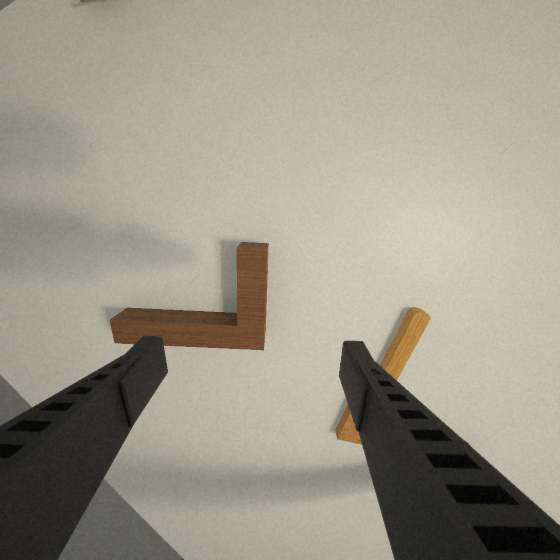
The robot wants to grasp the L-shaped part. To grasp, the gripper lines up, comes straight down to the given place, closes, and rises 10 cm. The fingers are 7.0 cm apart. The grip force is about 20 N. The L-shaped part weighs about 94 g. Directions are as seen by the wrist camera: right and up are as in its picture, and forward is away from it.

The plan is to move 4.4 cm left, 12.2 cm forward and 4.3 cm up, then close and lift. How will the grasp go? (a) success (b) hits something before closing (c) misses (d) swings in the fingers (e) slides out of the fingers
b

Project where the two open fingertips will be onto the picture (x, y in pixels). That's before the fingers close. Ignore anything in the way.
(182, 266) and (258, 268)

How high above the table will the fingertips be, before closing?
1.7 cm

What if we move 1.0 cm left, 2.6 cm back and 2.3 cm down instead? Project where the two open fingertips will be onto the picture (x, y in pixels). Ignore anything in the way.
(88, 464) and (329, 469)

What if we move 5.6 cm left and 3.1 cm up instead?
(25, 277) and (200, 281)
